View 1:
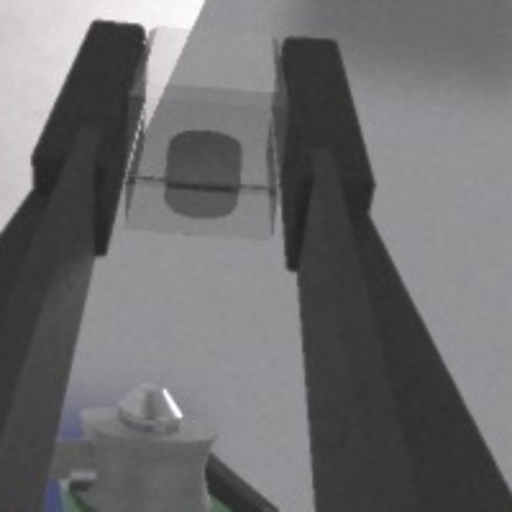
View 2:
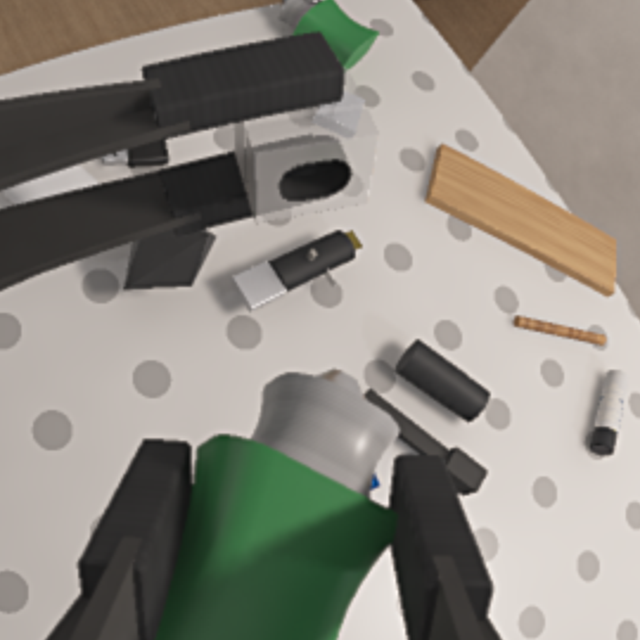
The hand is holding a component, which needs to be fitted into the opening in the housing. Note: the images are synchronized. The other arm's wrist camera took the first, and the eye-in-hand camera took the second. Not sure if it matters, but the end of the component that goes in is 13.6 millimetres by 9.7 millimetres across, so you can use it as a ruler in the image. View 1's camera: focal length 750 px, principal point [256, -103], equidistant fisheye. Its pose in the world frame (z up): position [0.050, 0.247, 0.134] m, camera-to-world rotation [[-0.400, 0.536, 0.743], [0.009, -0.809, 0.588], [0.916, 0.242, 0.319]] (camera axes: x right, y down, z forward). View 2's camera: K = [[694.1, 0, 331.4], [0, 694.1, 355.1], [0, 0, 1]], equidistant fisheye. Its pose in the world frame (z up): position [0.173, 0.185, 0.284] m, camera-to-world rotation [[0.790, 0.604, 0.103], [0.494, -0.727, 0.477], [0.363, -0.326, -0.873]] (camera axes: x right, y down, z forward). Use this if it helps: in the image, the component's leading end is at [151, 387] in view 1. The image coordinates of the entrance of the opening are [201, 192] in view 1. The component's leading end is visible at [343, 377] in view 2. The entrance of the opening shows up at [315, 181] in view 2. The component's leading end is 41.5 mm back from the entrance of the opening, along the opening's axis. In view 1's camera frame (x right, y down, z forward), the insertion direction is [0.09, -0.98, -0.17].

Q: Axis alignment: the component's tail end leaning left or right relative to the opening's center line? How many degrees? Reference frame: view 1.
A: 3° left

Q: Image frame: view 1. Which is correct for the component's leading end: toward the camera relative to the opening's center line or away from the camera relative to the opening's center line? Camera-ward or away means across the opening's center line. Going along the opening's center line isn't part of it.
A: toward

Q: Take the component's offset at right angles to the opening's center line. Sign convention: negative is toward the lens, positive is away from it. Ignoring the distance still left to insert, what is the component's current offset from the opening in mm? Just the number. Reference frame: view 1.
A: -5.7

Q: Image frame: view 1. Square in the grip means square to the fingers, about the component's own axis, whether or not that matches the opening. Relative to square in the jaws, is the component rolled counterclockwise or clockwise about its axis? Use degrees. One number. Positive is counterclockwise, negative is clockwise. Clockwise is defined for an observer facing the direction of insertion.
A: -23

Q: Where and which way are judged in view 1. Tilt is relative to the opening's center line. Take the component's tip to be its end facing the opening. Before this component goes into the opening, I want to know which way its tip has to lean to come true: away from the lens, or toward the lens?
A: Toward the lens

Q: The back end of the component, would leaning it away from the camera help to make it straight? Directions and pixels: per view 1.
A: Yes

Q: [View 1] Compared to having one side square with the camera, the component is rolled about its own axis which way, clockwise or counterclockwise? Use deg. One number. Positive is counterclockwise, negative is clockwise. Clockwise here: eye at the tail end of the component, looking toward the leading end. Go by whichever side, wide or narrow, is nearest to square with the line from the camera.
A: -21

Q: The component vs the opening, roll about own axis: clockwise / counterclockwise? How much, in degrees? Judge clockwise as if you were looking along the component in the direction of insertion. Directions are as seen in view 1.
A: 23° clockwise
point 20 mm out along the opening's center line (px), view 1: [194, 285]
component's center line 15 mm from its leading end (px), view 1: [144, 460]
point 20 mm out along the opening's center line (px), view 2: [343, 256]
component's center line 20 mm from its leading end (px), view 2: [303, 475]
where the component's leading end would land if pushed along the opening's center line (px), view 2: [287, 206]
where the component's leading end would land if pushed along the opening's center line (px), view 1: [158, 208]

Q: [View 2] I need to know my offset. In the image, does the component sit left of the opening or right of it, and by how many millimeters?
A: Left of it, 7.3 mm

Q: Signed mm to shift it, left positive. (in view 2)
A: -7.3 mm
